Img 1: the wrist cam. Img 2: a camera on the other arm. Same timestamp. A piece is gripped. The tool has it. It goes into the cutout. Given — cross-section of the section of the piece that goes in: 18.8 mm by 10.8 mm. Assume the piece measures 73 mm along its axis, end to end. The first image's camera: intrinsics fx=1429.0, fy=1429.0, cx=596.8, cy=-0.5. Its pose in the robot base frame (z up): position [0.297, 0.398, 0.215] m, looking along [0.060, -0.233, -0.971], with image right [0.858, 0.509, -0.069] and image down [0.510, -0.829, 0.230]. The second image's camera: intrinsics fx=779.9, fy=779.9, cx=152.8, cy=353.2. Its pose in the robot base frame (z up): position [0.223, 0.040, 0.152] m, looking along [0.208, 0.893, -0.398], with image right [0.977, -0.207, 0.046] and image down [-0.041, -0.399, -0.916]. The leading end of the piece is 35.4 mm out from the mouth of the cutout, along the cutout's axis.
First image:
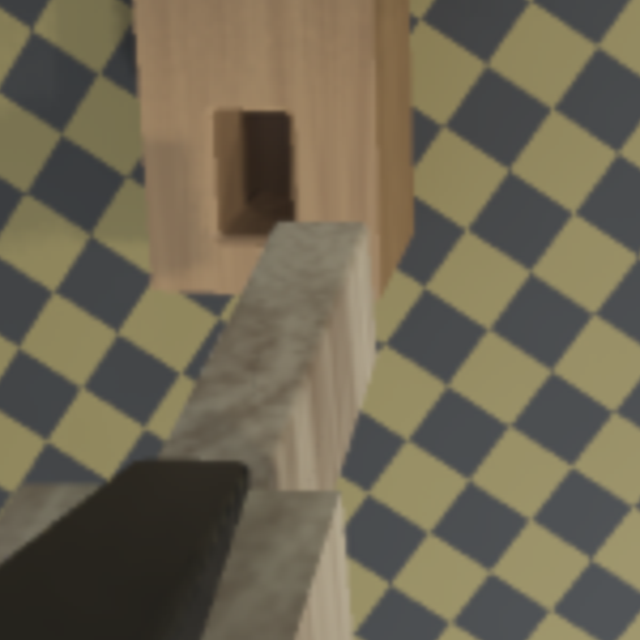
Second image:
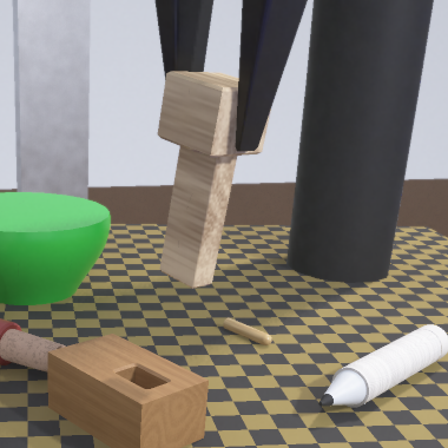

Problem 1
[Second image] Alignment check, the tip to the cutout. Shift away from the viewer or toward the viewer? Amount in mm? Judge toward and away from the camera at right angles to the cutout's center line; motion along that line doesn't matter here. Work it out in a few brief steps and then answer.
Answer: The second image: tip at (185,278), cutout at (141,375)
The first image: tip at (328,288), cutout at (251,176)
Let g be the gap along the axis, d the offset away from the second image's camera, and s the offset to the right in the second image
s ≈ 14.7 mm
In the second image it looks 37.8 mm out along the axis: 0.91 g + 0.42 d - 0.01 s = 37.8
In the first image it looks 4.2 mm out along the axis: 0.45 g - 0.89 d + 0.05 s = 4.2
Solving: g = 35.3 mm, d = 13.9 mm
Answer: toward, 13.9 mm
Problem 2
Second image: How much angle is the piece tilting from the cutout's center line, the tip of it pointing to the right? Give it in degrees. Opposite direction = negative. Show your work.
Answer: Tip at (185,278)
50 mm back along its center line: (209,147)
If it were straight, that would be at (194,144)
The difference has a component of 14.8 px to the right
At about 2.83 px/mm, that's 14.8 / 2.83 = 5.2 mm
Its back end leans asin(5.2 / 50) = 6° that way, so its tip points to the left
Answer: -6
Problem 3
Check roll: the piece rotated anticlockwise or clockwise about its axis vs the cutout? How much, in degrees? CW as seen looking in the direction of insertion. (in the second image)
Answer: anticlockwise, 1°
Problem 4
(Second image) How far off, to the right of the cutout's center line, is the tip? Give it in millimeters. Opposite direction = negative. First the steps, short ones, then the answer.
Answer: Tip at (185,278), cutout at (141,375)
Gap along the axis ≈ 35.4 mm
Pushed straight in, it lands at (179,362)
Its miss has a component of 37.6 px to the right
Scale that way ≈ 2.56 px/mm
Offset = 37.6 / 2.56 = 14.7 mm
Answer: 14.7
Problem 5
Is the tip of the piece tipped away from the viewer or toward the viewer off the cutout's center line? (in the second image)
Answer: away
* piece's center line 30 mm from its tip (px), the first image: (262,451)
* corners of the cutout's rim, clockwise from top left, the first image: (209,110), (287,113), (292,241), (216,238)
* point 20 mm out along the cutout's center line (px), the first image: (204,230)
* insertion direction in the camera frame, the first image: [0.07, -0.23, 0.97]
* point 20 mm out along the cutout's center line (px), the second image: (143,327)
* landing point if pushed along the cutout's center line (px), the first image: (391,182)
